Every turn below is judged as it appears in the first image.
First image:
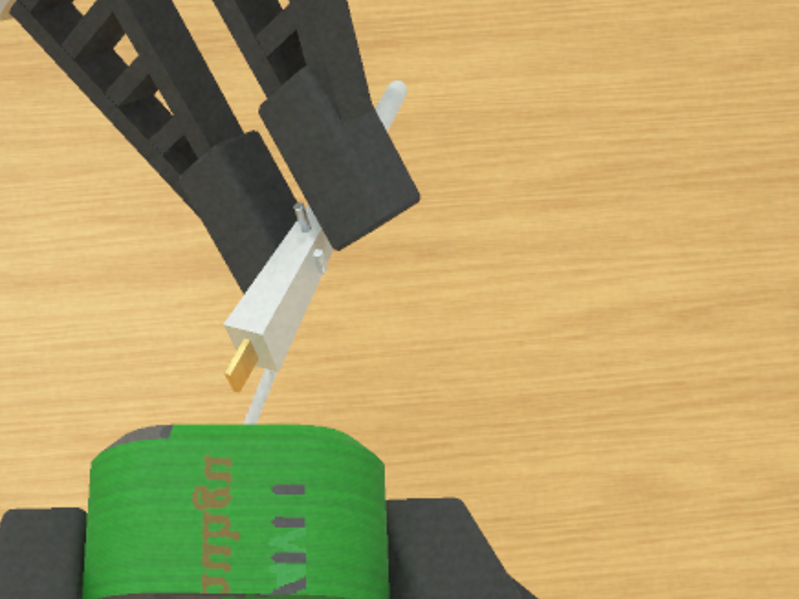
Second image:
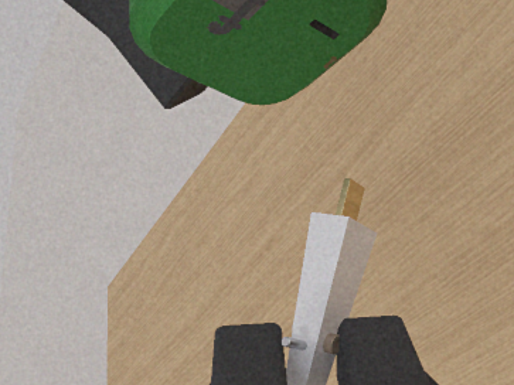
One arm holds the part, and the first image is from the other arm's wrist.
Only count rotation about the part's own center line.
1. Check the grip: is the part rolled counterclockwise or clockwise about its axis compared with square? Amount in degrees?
Clockwise, 35 deg
